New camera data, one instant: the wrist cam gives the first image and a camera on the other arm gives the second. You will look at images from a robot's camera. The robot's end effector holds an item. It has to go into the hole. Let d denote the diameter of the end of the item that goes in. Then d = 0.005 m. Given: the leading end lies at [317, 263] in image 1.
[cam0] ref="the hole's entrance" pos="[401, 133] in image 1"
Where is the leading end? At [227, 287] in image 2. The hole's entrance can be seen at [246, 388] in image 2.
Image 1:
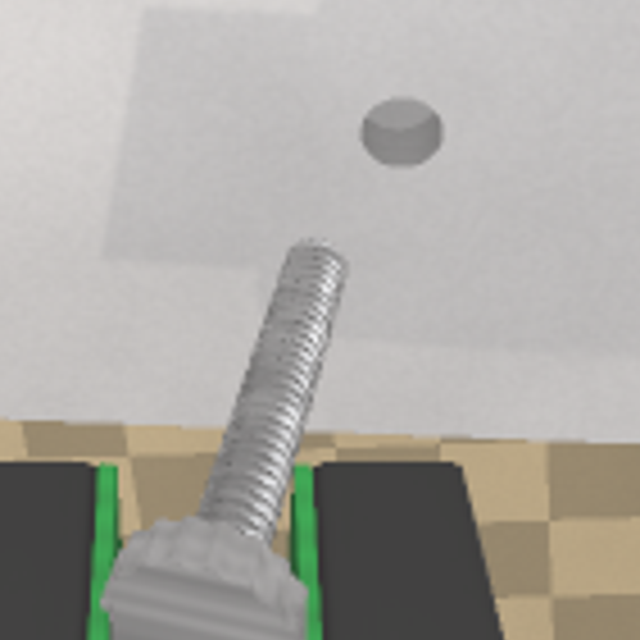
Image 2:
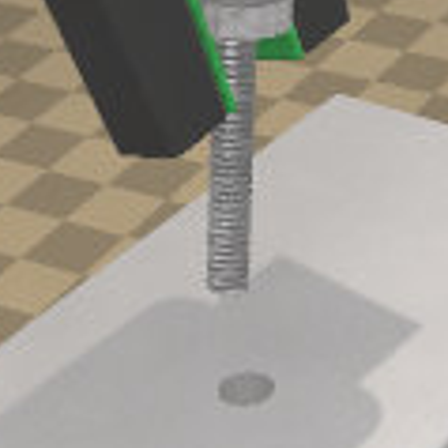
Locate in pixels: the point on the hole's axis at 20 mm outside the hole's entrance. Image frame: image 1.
[419, 305]
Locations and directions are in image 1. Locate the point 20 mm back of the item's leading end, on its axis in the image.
[256, 457]
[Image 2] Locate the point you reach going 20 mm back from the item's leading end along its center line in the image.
[232, 120]
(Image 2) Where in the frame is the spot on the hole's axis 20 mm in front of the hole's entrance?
[227, 238]
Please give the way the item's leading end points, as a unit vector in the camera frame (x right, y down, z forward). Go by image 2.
[-0.07, 0.86, 0.51]
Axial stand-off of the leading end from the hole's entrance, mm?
7.6 mm
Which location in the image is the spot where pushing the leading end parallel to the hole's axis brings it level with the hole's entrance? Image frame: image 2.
[234, 341]
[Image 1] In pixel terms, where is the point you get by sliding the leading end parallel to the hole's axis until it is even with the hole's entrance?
[316, 201]
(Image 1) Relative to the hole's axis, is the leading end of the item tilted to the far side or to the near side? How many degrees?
far side, 1.5°
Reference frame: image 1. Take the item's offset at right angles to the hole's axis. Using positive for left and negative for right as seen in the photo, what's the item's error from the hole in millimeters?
+7.1 mm
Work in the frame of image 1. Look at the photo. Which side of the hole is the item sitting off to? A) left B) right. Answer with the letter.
A
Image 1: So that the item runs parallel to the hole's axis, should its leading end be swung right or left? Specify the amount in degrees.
left, 11.7°
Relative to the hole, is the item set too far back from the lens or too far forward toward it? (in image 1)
Too far back from the lens, 6.2 mm.
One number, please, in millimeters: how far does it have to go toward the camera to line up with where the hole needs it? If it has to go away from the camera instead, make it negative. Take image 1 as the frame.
+6.2 mm
